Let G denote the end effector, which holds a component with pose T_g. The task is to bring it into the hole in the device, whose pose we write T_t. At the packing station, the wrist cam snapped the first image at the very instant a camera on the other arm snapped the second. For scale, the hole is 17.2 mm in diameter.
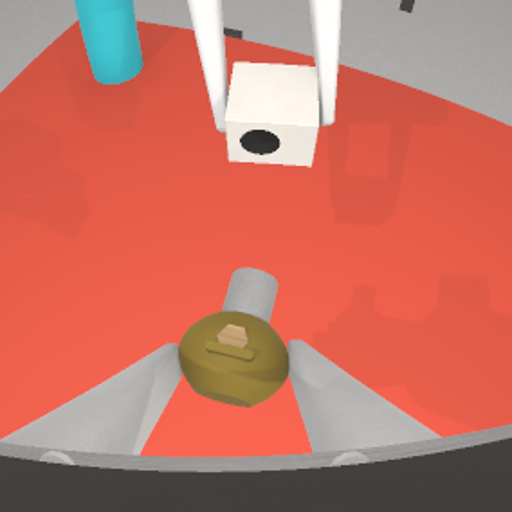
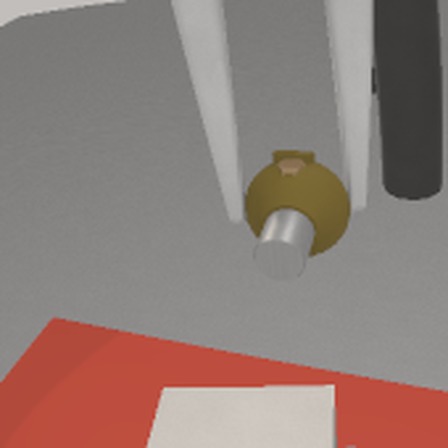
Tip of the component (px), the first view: (255, 278)
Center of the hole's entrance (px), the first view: (260, 142)
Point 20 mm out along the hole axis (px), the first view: (256, 181)
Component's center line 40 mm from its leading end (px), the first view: (225, 389)
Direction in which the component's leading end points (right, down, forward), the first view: [0.25, -0.85, 0.46]
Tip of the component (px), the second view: (278, 261)
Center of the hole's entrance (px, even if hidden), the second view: (274, 426)
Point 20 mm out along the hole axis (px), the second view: (280, 368)
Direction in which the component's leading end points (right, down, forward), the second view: [-0.23, 0.67, -0.70]
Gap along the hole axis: 63.4 mm
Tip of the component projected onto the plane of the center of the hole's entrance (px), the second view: (259, 414)
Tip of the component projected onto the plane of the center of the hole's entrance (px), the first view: (267, 136)
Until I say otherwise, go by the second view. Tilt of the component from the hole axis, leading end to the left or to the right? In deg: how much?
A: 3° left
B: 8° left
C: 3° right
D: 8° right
B
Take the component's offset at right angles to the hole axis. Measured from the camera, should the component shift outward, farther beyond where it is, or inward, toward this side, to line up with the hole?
Outward
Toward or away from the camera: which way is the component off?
Toward the camera
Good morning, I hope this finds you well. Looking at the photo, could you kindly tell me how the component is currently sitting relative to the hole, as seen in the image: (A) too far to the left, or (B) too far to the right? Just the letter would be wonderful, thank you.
A
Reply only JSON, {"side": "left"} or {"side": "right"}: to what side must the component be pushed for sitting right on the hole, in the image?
{"side": "right"}
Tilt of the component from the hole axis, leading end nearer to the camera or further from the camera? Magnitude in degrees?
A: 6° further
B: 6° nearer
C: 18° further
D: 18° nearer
A
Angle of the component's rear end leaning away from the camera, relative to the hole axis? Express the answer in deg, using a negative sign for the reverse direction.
-6
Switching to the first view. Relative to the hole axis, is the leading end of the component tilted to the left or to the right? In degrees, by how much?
Right, 9°
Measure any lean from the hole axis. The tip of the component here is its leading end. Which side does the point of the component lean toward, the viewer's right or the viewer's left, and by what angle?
The viewer's right, 9°
